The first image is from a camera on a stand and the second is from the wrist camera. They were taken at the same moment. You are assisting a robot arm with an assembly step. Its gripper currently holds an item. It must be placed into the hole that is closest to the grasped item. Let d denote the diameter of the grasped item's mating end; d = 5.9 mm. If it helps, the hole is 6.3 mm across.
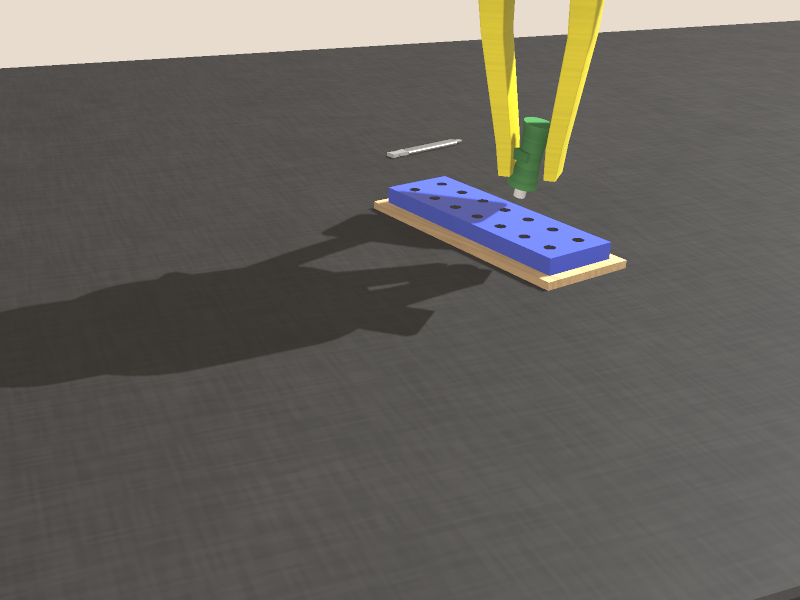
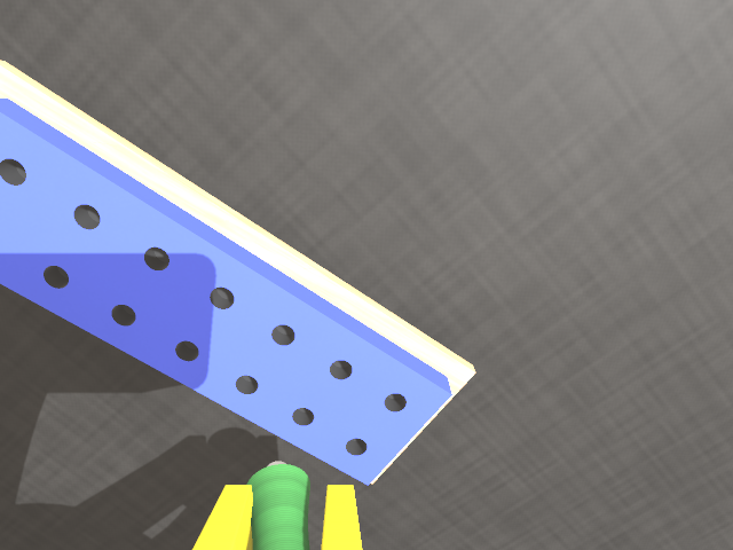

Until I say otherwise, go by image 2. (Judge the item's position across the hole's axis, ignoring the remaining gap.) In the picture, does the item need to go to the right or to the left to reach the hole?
It needs to go to the right.
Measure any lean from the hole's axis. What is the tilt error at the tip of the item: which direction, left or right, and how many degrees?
Left, 12°
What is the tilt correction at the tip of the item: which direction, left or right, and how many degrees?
Right, 12°
